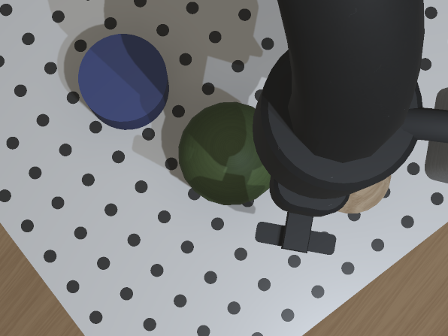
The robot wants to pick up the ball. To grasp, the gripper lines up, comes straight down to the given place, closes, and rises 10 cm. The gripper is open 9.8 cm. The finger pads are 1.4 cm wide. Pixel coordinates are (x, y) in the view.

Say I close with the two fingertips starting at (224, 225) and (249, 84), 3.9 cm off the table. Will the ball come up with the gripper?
Yes.
